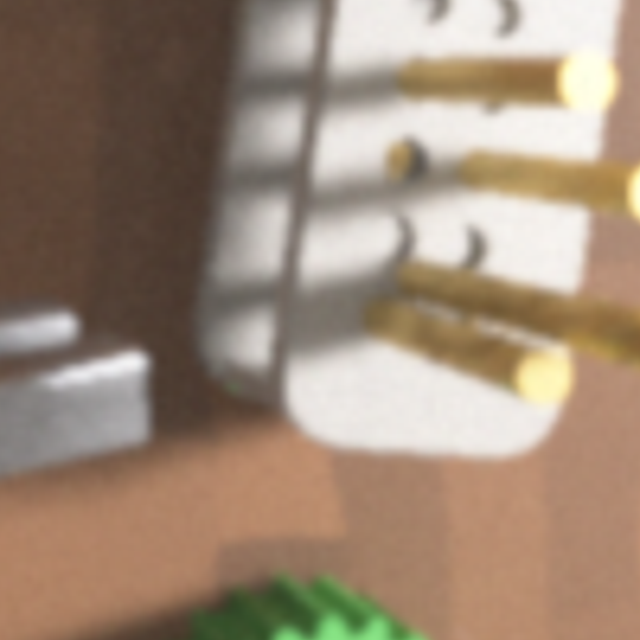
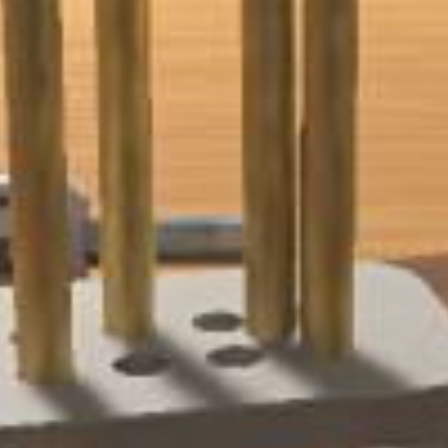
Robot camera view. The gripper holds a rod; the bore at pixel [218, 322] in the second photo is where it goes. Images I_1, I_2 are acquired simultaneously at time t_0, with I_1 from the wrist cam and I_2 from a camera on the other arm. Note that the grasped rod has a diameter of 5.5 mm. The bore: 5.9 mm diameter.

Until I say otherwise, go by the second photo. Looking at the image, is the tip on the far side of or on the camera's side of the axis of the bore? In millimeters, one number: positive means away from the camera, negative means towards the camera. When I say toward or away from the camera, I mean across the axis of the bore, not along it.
-5.6
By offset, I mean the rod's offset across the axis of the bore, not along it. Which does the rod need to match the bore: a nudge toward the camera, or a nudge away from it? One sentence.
It needs a nudge away from the camera.
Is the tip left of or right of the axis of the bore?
right
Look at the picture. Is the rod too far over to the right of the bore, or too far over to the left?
right
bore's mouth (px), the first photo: (467, 249)
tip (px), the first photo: (417, 280)
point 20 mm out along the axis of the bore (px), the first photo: (545, 266)
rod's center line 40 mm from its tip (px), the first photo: (582, 323)
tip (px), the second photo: (271, 330)
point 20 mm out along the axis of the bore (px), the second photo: (217, 143)
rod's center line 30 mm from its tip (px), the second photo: (268, 49)
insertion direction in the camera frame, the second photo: [-0.01, 0.96, 0.27]
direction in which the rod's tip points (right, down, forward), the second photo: [0.00, 0.96, 0.27]
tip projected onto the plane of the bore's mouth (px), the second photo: (271, 341)
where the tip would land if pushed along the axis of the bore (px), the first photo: (413, 279)
